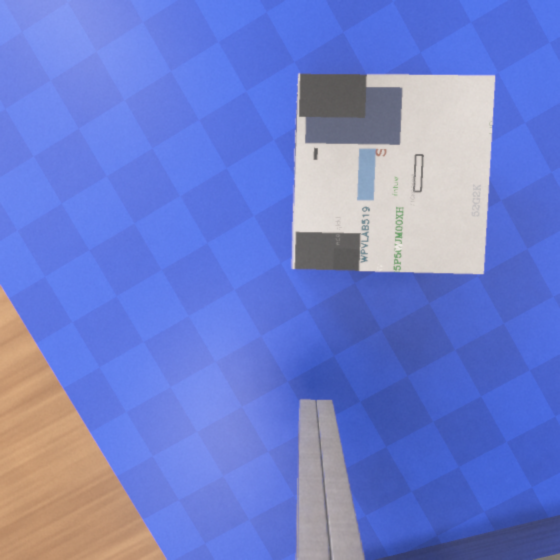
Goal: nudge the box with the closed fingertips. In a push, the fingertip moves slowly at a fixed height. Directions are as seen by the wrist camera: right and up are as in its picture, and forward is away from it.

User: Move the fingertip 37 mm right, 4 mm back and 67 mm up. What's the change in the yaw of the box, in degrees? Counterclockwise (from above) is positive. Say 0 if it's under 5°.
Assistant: 20
